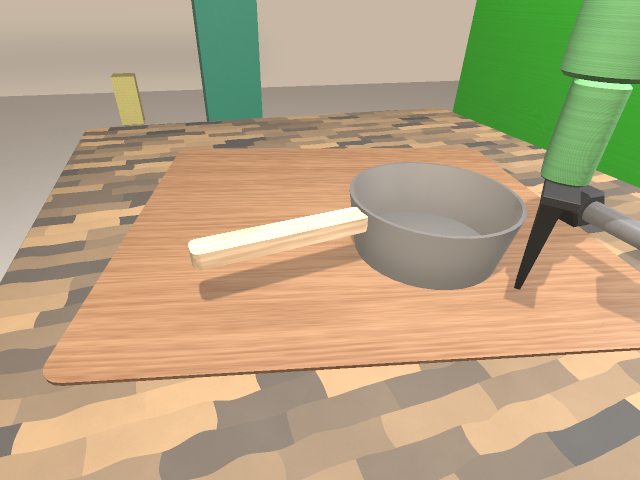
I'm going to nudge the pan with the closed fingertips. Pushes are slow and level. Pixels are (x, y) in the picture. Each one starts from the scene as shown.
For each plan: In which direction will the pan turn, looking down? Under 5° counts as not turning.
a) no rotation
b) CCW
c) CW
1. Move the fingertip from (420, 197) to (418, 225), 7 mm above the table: a
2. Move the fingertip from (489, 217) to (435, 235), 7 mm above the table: a
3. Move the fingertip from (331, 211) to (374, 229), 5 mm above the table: a
